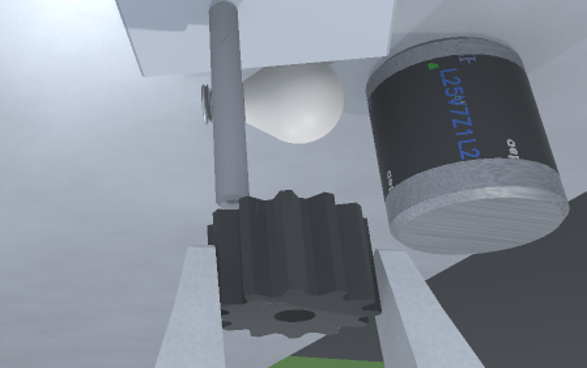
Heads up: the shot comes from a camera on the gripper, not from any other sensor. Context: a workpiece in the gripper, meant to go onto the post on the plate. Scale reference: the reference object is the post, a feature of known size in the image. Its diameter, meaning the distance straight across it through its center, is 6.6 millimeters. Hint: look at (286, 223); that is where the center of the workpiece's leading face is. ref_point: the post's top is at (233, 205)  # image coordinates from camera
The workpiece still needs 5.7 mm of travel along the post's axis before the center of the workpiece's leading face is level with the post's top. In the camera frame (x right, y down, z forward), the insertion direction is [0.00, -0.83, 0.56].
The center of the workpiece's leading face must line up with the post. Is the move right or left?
Left

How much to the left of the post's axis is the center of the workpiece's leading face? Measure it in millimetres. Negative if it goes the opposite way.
-10

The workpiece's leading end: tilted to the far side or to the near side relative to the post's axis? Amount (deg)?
Far side, 1.2°

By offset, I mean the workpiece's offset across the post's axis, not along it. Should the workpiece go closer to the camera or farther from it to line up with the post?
Farther
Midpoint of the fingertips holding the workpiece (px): (292, 258)
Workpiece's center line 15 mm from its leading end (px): (293, 306)
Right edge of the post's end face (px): (246, 204)
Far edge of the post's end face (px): (233, 210)
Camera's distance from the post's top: 14.5 cm
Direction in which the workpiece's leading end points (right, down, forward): [0.01, -0.82, 0.58]
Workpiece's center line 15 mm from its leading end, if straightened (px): (293, 307)
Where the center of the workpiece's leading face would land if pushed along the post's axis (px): (283, 194)
